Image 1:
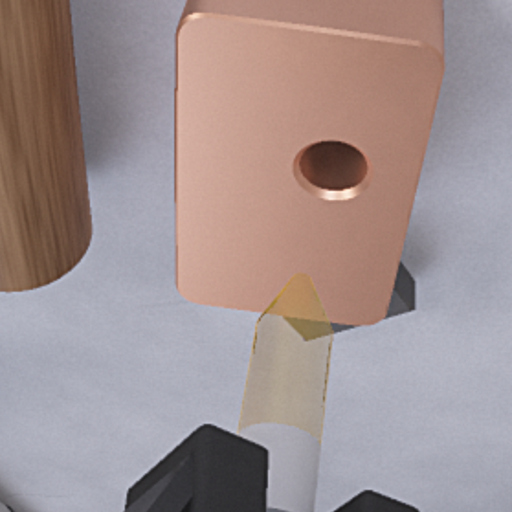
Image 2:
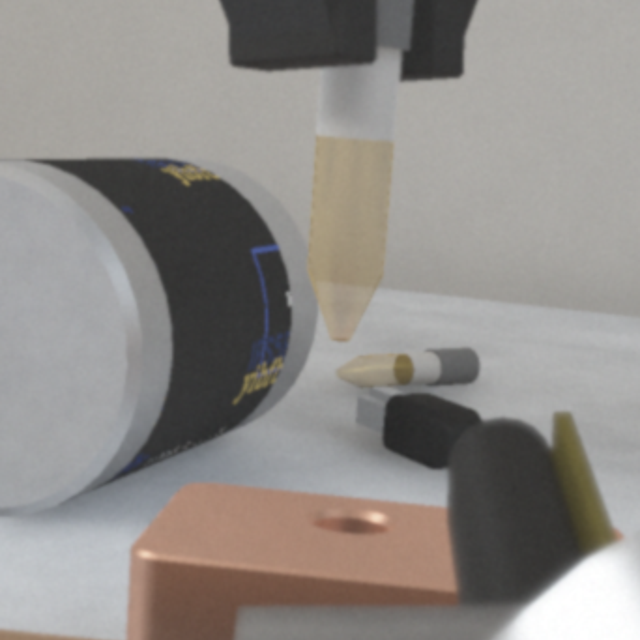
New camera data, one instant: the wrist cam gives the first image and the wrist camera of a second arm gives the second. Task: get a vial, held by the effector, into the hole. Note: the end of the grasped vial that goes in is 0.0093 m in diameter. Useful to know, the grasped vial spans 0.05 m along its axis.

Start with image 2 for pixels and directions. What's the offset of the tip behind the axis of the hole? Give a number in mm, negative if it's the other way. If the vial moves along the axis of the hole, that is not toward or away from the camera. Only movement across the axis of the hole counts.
-2.1

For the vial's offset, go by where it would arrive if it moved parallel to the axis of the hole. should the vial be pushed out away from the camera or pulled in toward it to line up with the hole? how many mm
pushed out away from the camera, 2.1 mm
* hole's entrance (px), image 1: (333, 170)
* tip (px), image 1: (301, 278)
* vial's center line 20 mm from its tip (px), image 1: (282, 413)
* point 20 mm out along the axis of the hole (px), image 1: (320, 276)
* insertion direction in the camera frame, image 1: [0.08, -0.67, 0.74]
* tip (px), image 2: (340, 339)
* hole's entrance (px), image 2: (351, 521)
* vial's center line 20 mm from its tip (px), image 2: (352, 174)
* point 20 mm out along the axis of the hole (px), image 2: (364, 367)
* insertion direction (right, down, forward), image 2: [-0.08, 0.97, 0.24]
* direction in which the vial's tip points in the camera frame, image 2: [-0.07, 0.97, 0.25]
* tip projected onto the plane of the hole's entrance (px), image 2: (325, 523)
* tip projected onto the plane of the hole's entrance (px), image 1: (318, 152)
